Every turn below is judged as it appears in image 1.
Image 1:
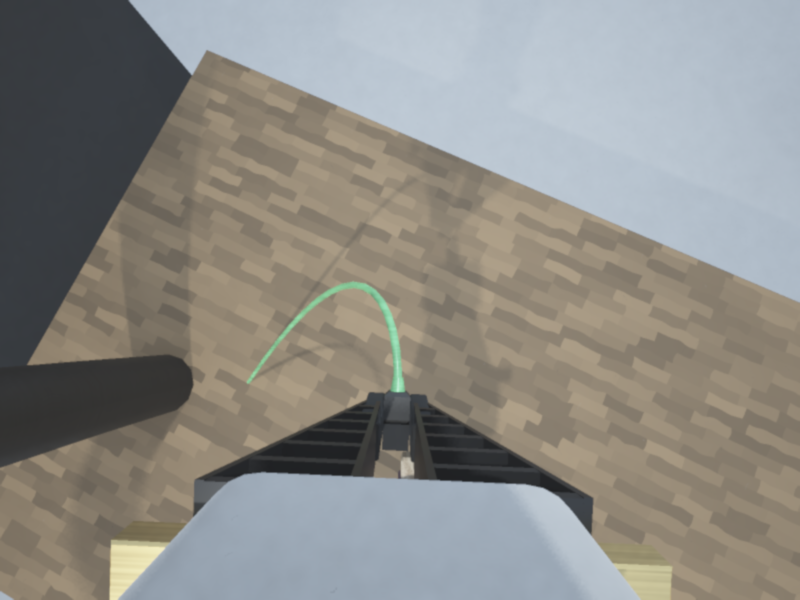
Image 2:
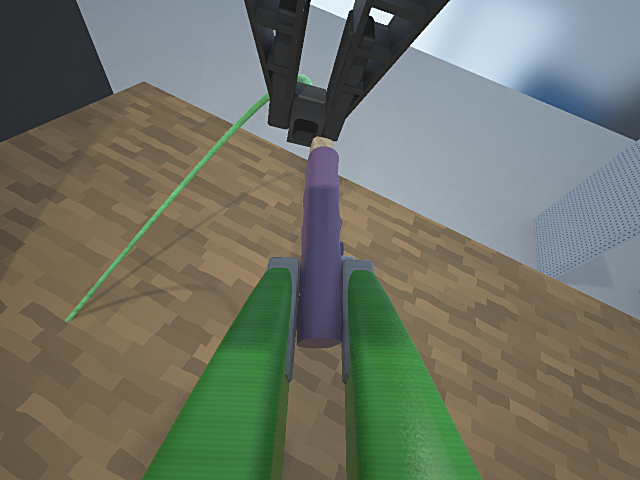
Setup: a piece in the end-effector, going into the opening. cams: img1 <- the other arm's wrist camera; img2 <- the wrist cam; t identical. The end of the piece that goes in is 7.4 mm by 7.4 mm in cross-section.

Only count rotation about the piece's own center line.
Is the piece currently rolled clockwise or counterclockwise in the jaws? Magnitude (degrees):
Counterclockwise, 14.0 deg

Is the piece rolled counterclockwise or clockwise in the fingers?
Counterclockwise

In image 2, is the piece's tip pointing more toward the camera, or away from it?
Away
